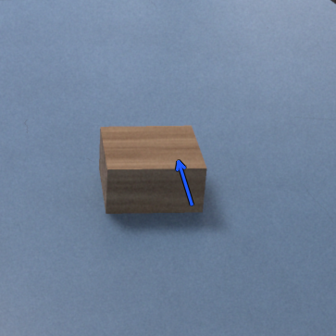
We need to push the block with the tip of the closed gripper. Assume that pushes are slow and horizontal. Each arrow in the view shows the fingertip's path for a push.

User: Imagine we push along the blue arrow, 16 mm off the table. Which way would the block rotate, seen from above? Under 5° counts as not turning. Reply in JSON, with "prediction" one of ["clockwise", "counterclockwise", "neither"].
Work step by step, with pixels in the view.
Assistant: The push goes from (191, 204) to (178, 161).
In the view, it goes mostly up.
The center of mass is at (150, 168). Projected to the push's height, it's at (150, 155).
The push's line passes right of the center of mass.
Pushing up, right of the center of mass, turns it counterclockwise.
Answer: {"prediction": "counterclockwise"}
